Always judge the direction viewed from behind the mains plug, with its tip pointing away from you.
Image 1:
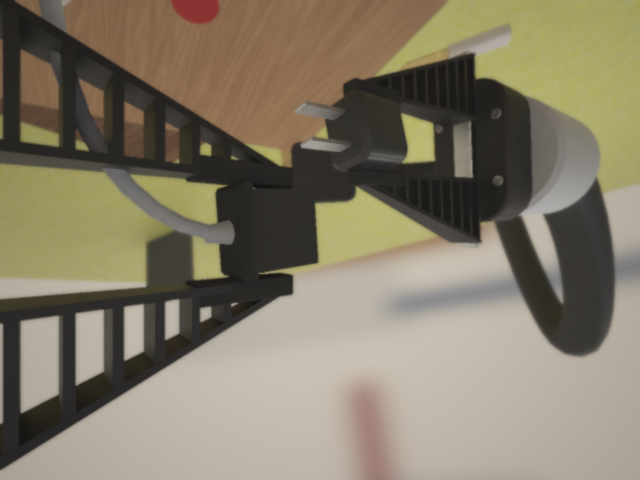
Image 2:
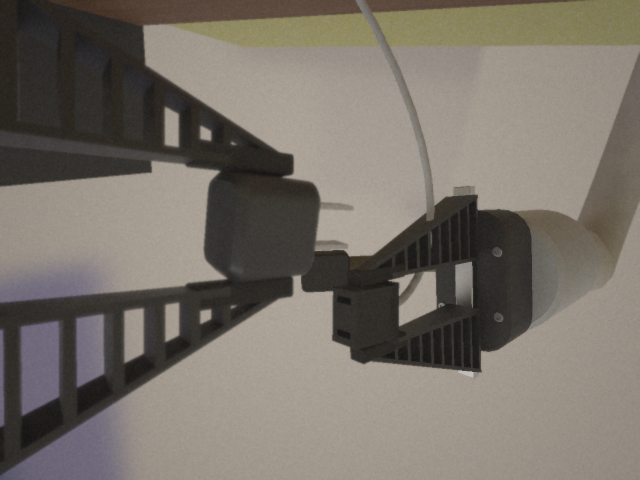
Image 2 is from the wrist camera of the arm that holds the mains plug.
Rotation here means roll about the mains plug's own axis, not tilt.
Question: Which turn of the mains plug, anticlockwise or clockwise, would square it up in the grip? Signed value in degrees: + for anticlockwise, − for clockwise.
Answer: +11
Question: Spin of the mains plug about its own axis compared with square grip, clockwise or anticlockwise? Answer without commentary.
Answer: Clockwise
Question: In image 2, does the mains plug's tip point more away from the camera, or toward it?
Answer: Away
